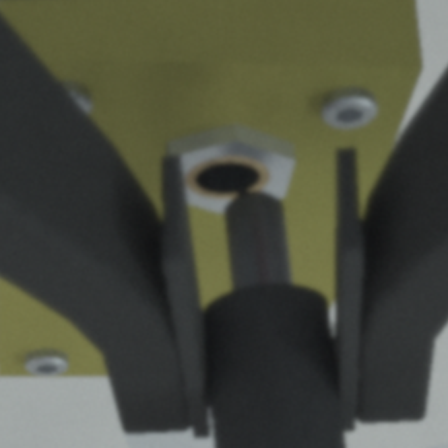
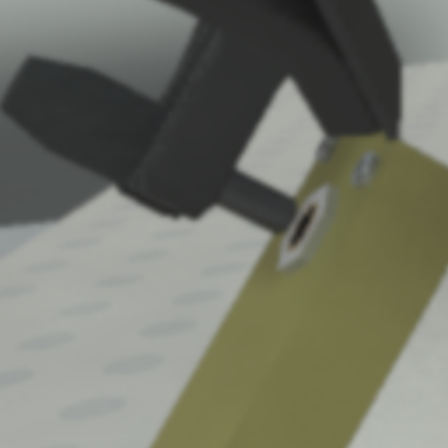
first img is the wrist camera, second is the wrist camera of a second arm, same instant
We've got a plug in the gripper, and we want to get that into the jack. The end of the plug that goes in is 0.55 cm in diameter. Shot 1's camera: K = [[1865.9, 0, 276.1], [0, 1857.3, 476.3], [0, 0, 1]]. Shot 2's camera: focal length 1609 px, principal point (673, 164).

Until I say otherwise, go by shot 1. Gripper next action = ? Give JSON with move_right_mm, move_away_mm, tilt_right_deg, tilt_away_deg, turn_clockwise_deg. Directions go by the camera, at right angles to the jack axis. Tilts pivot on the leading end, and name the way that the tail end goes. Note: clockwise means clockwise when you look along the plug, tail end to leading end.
{"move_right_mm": -2.1, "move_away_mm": -0.1, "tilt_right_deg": -2, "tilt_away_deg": -1, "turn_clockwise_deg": 0}

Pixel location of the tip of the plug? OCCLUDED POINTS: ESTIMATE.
(252, 200)

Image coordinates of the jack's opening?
(227, 178)

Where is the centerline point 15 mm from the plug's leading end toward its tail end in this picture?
(269, 352)

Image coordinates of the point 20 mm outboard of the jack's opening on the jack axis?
(240, 379)

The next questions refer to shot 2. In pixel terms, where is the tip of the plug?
(290, 219)

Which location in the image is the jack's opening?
(303, 226)

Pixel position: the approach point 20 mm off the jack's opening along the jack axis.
(164, 154)

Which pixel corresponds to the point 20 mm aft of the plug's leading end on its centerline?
(149, 148)

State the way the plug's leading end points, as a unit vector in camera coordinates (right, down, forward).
[0.77, 0.45, 0.44]

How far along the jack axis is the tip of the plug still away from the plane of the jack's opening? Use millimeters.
2.4 mm

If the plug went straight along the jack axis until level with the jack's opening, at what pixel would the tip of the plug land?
(306, 227)

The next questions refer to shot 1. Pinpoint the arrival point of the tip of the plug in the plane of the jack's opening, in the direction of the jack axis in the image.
(251, 177)

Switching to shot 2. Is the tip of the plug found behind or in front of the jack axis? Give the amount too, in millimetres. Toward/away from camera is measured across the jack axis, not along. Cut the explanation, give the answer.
2.1 mm in front

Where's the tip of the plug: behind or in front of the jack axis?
in front

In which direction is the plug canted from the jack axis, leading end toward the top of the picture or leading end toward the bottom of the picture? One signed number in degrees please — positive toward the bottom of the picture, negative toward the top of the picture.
-1
